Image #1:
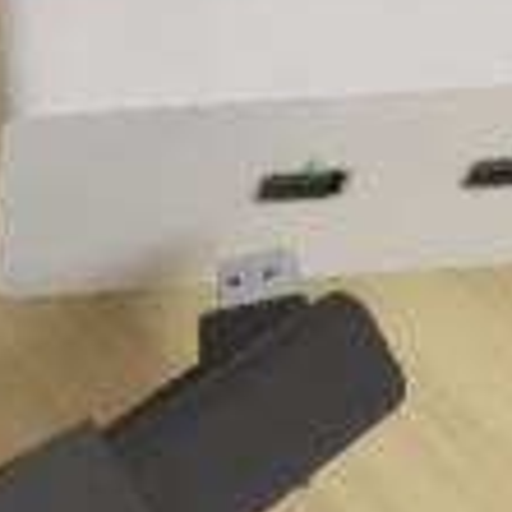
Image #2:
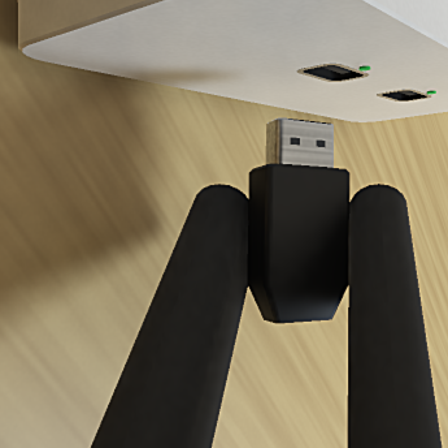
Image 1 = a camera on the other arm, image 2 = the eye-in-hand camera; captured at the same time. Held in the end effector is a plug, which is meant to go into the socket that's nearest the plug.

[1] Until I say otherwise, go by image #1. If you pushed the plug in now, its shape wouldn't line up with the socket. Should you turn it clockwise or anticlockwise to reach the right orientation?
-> Turn it clockwise.
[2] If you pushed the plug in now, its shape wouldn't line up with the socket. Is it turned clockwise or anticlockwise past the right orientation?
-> It's turned anticlockwise past it.
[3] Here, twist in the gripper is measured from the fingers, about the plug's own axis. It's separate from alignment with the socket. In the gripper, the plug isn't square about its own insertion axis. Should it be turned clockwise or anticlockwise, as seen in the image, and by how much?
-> anticlockwise, 30°
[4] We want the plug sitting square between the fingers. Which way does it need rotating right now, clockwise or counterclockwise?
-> It needs rotating counterclockwise, by 30°.
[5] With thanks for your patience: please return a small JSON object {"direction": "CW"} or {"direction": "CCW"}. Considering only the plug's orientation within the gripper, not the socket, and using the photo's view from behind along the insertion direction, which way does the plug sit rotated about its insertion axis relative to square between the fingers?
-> {"direction": "CW"}
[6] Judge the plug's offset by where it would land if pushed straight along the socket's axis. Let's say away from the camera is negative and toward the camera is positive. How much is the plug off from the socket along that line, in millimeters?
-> -1.3 mm
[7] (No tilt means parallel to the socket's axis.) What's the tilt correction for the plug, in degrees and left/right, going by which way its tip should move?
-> 5° left
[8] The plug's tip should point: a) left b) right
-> a
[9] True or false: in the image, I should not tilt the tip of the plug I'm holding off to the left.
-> False
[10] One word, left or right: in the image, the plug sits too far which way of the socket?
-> left
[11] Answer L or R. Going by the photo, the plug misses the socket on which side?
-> L
